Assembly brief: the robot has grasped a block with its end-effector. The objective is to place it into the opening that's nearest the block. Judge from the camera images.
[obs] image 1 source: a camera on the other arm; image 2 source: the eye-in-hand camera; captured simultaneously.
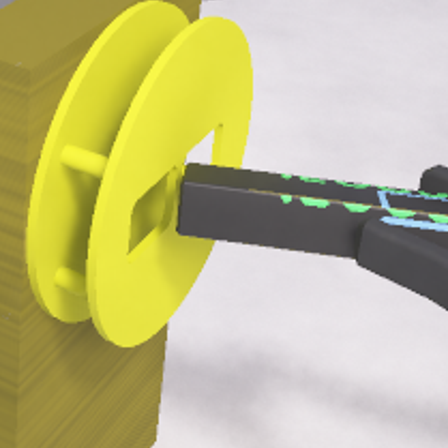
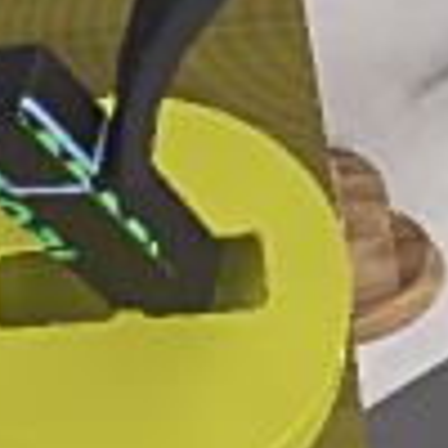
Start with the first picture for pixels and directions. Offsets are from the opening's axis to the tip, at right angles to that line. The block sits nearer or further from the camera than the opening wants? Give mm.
Further, 2.2 mm.
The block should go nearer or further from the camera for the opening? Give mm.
Nearer, 2.2 mm.
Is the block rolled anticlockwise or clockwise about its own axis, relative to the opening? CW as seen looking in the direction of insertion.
clockwise
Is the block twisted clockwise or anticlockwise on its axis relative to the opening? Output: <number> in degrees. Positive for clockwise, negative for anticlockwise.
16.1
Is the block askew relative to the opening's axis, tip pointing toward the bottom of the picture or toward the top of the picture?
down
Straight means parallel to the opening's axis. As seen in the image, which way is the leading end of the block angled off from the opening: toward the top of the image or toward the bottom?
bottom
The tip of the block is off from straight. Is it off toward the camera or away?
toward
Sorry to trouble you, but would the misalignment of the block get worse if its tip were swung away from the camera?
No
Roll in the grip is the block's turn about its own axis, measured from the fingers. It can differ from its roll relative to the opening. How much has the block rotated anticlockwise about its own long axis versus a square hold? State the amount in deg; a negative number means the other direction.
-15.7
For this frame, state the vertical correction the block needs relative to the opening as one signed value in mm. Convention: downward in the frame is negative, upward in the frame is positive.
-6.0 mm
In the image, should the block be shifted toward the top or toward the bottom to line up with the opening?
Toward the bottom
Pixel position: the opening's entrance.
(152, 214)
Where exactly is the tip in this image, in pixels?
(181, 197)
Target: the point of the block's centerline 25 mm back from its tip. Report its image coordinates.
(291, 211)
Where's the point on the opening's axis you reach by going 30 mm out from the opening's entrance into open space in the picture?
(274, 259)
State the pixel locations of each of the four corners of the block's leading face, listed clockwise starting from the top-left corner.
(185, 164), (181, 210), (175, 231), (180, 182)
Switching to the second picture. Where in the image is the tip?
(170, 279)
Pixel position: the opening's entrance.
(200, 271)
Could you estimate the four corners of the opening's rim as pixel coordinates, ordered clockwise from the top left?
(133, 235), (261, 225), (269, 309), (137, 319)
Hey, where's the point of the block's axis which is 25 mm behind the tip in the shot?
(103, 212)
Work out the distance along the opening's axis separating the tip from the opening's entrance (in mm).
4.3
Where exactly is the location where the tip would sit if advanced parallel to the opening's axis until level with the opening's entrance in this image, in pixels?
(172, 292)
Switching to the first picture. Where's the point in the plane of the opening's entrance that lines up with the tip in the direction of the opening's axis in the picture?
(164, 191)
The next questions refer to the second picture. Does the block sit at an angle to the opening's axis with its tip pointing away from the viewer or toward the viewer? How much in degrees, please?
0.2° away
